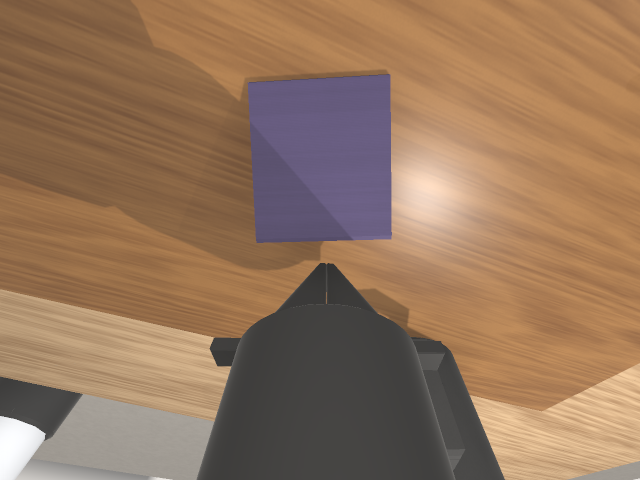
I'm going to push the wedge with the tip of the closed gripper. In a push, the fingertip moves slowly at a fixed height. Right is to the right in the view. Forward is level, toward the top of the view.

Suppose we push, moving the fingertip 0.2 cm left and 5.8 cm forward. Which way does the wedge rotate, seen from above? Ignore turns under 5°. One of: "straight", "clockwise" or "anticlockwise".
straight
